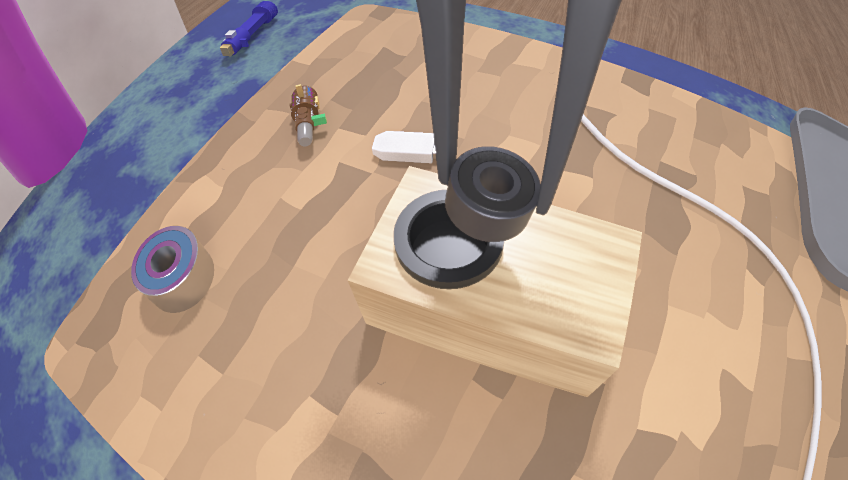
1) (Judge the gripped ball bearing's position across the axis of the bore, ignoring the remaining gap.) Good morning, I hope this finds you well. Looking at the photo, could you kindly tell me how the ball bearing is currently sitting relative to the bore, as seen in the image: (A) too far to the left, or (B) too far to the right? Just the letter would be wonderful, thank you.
B

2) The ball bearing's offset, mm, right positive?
13 mm

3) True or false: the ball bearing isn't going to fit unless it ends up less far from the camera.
False

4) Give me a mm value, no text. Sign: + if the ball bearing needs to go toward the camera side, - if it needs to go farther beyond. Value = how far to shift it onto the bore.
-3

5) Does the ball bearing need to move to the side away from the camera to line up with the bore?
Yes

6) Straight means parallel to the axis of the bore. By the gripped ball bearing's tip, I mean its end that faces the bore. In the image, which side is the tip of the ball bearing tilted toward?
Left

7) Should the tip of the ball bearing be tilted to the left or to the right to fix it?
The tip should be tilted to the right.
